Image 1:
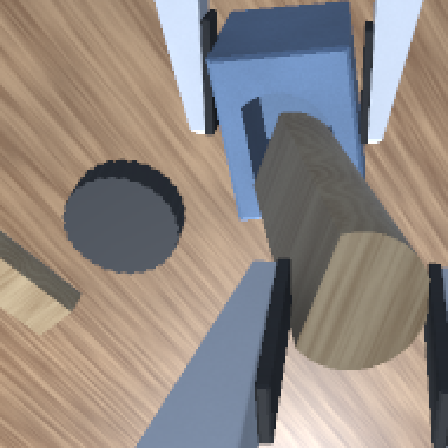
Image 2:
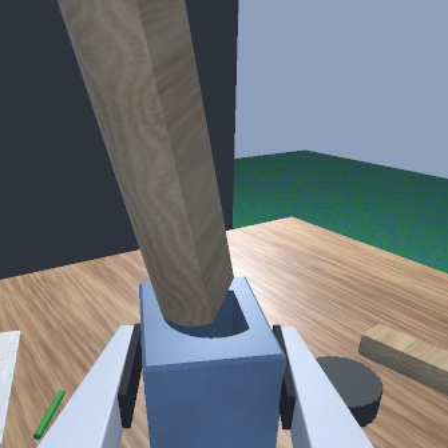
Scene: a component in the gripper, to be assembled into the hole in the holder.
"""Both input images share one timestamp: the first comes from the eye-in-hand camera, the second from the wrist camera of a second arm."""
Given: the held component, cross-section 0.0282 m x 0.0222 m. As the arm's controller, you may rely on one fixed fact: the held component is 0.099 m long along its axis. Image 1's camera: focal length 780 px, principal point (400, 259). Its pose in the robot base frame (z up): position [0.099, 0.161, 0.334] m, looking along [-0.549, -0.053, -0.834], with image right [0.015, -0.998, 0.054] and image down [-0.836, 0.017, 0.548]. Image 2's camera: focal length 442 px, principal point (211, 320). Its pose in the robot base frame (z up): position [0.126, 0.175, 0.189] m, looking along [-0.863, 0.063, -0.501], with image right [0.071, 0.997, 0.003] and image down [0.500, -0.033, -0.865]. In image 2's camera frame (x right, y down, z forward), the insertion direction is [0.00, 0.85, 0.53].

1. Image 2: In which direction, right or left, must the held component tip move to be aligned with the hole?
right
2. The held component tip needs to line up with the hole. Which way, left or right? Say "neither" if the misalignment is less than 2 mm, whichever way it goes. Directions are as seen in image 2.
right
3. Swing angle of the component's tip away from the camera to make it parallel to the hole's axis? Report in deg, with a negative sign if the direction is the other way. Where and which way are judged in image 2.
-9
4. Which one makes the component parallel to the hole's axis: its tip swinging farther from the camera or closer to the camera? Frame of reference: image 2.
closer
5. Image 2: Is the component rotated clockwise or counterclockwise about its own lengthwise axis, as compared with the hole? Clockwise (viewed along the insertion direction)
clockwise
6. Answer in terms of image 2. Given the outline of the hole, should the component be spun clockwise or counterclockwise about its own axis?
counterclockwise
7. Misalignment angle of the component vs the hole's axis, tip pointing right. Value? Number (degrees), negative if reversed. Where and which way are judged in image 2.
+10
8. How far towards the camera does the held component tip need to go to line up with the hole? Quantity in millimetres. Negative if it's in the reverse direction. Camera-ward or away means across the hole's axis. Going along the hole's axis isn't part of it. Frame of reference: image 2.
+2.6
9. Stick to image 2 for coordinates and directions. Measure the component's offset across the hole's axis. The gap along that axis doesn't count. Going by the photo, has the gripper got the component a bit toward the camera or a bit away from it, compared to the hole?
A bit away from the camera, 2.6 mm.
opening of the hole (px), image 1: (281, 145)
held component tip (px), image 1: (292, 158)
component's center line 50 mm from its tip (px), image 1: (317, 214)
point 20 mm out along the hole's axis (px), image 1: (276, 173)
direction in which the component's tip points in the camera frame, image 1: [-0.25, -0.38, 0.89]
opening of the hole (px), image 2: (211, 310)
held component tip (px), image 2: (201, 297)
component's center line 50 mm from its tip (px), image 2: (163, 146)
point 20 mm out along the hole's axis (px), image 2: (211, 254)
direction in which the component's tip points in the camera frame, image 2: [0.18, 0.74, 0.64]
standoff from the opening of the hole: 3.6 mm
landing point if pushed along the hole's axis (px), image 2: (201, 306)
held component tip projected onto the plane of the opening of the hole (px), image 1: (293, 153)
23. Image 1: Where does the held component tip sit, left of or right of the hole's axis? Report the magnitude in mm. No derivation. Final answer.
right, 3.8 mm
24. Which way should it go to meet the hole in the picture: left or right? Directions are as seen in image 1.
Left
